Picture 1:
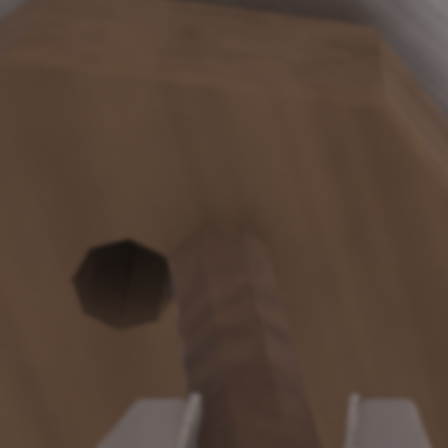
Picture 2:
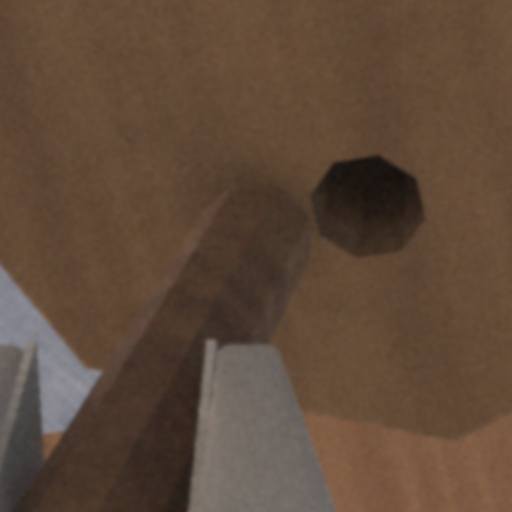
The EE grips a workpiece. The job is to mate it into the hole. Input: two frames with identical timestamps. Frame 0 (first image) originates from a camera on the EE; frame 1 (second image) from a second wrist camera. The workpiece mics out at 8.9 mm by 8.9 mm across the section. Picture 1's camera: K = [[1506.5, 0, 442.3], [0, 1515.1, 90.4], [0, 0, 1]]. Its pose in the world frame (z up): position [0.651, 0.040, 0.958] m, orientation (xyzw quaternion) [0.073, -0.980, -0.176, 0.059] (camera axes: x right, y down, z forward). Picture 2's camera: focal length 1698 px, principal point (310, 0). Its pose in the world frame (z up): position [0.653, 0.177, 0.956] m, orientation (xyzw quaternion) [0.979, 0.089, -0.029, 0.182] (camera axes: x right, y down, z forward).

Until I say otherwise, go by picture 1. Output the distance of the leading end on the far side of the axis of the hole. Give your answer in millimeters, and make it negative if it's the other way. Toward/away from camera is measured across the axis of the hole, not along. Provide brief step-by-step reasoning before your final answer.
Picture 1: leading end at (218, 264), hole at (124, 284)
Picture 2: leading end at (260, 228), hole at (367, 207)
Let g be the gap along the axis, d the offset away from picture 1's camera, and s the offset to the right in picture 1
s ≈ 8.4 mm
In picture 1 it looks -3.5 mm out along the axis: 0.48 g + 0.88 d - 0.05 s = -3.5
In picture 2 it looks 2.9 mm out along the axis: 0.46 g - 0.88 d - 0.09 s = 2.9
Solving: g = 0.6 mm, d = -3.8 mm
Answer: -3.8
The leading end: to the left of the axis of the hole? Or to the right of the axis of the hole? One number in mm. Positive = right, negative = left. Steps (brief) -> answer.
Leading end at (218, 264), hole at (124, 284)
Gap along the axis ≈ 0.7 mm
Pushed straight in, it lands at (219, 261)
Its miss has a component of 89.6 px right
Scale that way ≈ 10.68 px/mm
Offset = 89.6 / 10.68 = 8.4 mm
Answer: 8.4
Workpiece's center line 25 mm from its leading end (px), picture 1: (248, 408)
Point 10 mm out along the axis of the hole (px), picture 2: (360, 266)
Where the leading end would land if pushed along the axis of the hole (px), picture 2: (261, 224)
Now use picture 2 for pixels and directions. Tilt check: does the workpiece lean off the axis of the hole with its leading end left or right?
Right
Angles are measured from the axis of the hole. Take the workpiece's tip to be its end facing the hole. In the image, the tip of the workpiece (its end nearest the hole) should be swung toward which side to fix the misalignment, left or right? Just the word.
left
